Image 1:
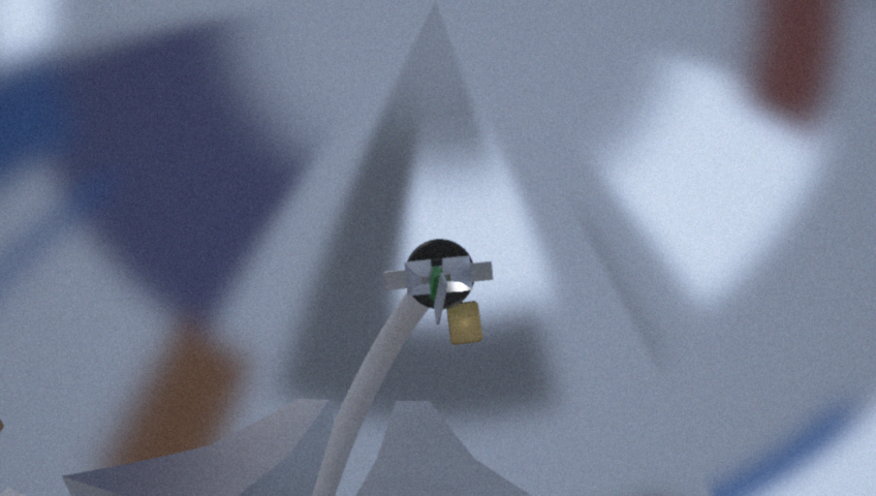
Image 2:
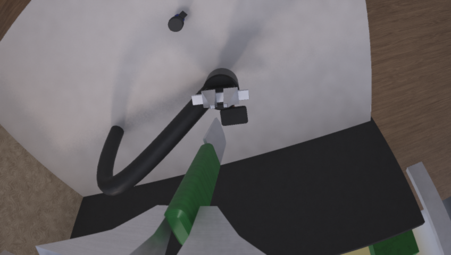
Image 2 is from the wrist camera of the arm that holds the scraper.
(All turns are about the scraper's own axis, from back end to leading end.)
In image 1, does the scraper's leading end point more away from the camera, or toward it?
toward

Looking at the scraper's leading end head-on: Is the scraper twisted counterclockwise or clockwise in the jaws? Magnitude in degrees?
clockwise, 17 deg

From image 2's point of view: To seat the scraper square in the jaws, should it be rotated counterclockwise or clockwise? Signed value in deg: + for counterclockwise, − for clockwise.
-17
